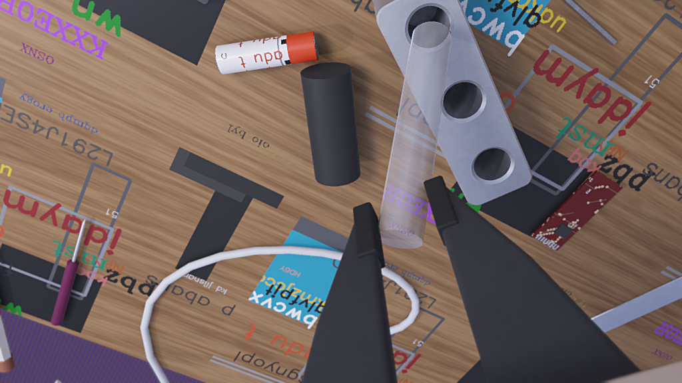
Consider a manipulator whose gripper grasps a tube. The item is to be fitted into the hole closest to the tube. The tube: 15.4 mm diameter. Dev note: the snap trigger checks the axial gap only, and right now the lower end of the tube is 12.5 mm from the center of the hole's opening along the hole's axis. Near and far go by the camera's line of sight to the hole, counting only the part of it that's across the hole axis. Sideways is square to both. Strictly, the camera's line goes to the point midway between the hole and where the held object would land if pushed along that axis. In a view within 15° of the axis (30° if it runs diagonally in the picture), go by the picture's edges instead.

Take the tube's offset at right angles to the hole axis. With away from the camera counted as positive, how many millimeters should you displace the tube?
0.9 mm

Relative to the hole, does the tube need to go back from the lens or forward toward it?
Back from the lens, 0.9 mm.

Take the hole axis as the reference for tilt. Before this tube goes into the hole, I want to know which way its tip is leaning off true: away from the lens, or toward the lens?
Toward the lens

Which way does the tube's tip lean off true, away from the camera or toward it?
Toward

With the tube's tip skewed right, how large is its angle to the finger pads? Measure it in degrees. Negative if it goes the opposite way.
+23.7

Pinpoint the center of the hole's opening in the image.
x=429, y=28

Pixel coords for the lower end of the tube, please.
x=432, y=34

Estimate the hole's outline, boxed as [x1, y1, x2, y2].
[408, 6, 450, 49]

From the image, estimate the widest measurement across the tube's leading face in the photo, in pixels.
35 px

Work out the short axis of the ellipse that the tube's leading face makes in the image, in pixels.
25 px

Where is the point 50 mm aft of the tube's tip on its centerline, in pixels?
x=415, y=140

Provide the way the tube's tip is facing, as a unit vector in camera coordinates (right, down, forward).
[0.19, -0.88, 0.43]

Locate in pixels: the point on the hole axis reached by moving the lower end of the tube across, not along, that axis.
x=433, y=36

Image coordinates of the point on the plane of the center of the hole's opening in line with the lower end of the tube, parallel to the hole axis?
x=428, y=26
